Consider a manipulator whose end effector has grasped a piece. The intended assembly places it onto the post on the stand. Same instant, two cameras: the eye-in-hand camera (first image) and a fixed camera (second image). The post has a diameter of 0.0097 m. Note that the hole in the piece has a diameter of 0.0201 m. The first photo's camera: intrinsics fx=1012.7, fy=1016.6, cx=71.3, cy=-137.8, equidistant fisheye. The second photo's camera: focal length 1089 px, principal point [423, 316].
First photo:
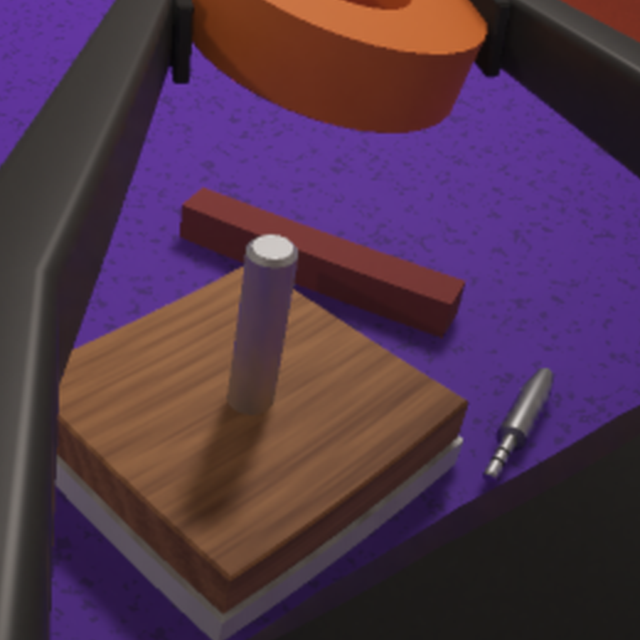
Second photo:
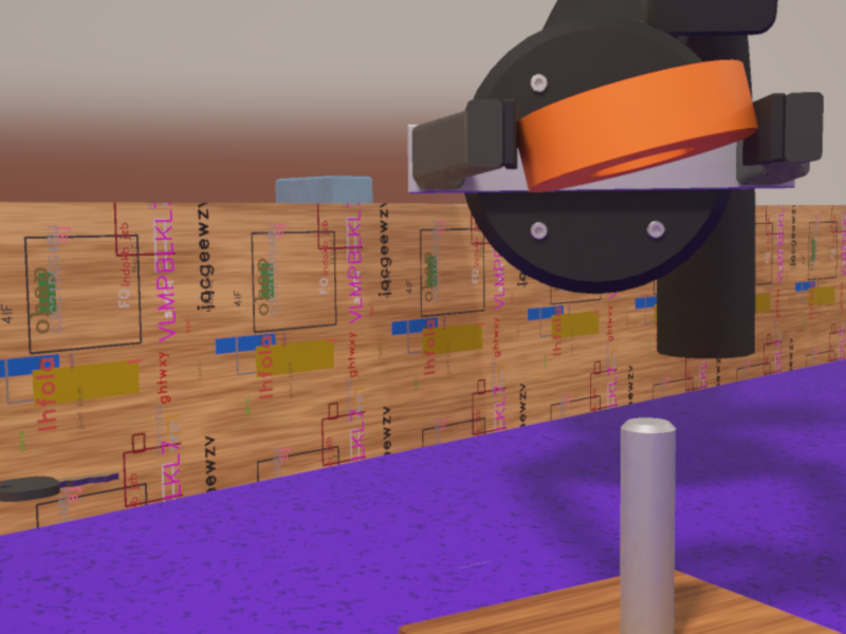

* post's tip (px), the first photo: [272, 246]
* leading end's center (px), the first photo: [319, 51]
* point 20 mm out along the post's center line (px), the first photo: [284, 155]
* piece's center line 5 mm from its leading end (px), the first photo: [330, 22]
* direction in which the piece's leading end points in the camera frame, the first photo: [-0.25, 0.92, 0.30]
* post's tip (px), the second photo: [648, 421]
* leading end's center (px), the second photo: [641, 162]
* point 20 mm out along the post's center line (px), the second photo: [648, 311]
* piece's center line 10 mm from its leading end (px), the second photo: [628, 111]
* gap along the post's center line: 47 mm
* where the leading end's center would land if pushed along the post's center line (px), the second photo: [639, 407]
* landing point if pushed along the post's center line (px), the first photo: [286, 297]

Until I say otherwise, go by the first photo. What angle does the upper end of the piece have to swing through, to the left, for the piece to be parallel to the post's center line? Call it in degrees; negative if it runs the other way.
14

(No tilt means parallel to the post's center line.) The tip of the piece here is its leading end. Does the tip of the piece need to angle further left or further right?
Further right

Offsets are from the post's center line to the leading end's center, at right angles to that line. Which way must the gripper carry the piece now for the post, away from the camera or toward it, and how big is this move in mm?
Away from the camera, 14 mm.

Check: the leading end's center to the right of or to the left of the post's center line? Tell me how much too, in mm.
right, 4 mm

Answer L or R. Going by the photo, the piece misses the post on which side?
R

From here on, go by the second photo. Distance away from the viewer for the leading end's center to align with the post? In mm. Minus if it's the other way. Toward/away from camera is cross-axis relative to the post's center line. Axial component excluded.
-15

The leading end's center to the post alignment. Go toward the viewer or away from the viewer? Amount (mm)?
toward, 15 mm
